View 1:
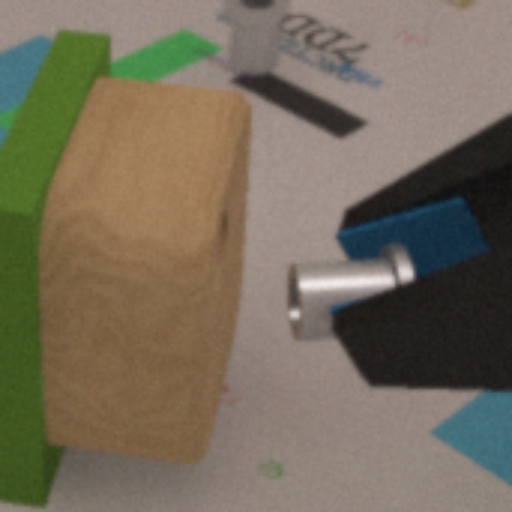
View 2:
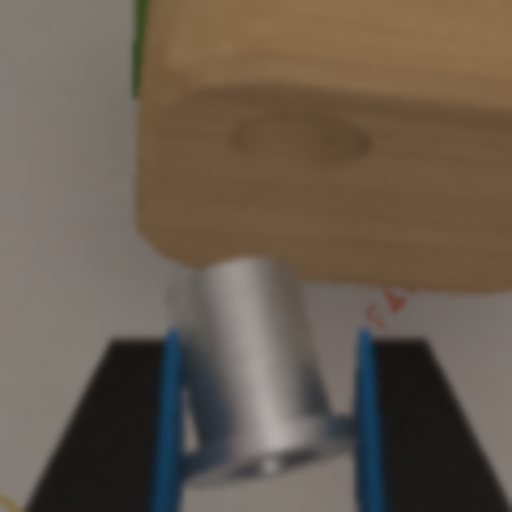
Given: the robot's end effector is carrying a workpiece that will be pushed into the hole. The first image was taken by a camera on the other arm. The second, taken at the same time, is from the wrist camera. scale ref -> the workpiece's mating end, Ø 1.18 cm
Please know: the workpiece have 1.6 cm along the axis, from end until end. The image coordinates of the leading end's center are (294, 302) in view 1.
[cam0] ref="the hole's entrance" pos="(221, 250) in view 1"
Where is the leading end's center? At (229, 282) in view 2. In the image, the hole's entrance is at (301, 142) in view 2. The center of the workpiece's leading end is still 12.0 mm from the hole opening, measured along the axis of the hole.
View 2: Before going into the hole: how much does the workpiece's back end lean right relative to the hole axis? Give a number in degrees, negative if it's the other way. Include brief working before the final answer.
Leading end at (229, 282)
10 mm back along its center line: (256, 392)
If it were straight, that would be at (222, 395)
The difference has a component of 33.5 px right
At about 11.74 px/mm, that's 33.5 / 11.74 = 2.9 mm
Its back end leans asin(2.9 / 10) = 17° that way, so its leading end points left
=> +17
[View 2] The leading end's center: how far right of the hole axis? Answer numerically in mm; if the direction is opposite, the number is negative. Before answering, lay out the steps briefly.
Leading end at (229, 282), hole at (301, 142)
Gap along the axis ≈ 12.0 mm
Pushed straight in, it lands at (237, 156)
Its miss has a component of 63.1 px left
Scale that way ≈ 11.26 px/mm
Offset = 63.1 / 11.26 = 5.6 mm
=> -5.6
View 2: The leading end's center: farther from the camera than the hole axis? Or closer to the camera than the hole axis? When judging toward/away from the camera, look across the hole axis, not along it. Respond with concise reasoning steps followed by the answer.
View 2: leading end at (229, 282), hole at (301, 142)
View 1: leading end at (294, 302), hole at (221, 250)
Let g be the gap along the axis, d the offset away from view 2's camera, and s the offset to the right in view 2
s ≈ -5.6 mm
In view 2 it looks 12.3 mm out along the axis: 0.91 g + 0.42 d + 0.01 s = 12.3
In view 1 it looks 6.5 mm across the axis (down is positive): 0.74 d - 0.67 s = 6.5
Solving: g = 11.9 mm, d = 3.7 mm
=> farther
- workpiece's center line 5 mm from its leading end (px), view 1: (327, 300)
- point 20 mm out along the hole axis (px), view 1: (353, 266)
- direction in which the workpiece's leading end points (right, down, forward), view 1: [-1.00, 0.05, -0.07]
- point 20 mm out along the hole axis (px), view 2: (291, 364)
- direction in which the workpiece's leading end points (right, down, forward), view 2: [-0.24, -0.95, 0.19]
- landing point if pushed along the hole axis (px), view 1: (215, 292)
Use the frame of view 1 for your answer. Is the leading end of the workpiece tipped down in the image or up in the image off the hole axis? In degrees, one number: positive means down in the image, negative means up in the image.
+10
